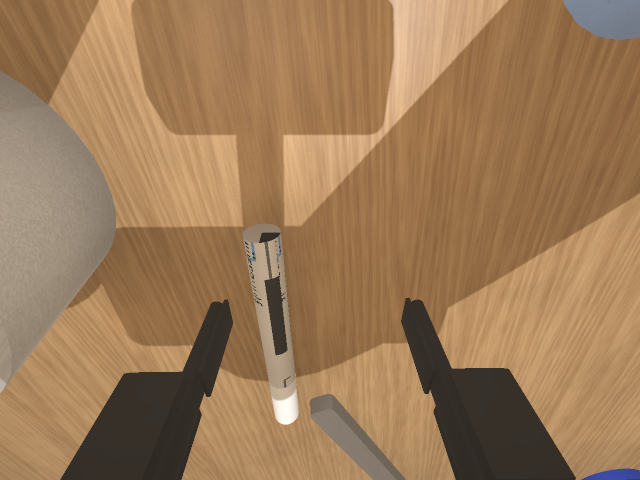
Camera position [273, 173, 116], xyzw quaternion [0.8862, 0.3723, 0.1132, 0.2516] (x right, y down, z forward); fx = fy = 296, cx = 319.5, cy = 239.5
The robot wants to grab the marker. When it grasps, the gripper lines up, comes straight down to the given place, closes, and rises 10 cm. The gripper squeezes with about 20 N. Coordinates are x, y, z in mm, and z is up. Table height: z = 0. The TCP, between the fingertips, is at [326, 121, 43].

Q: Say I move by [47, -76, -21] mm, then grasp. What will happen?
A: The fingers miss it, and close on air.

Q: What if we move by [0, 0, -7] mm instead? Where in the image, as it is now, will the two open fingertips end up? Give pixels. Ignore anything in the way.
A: [235, 297] and [398, 296]
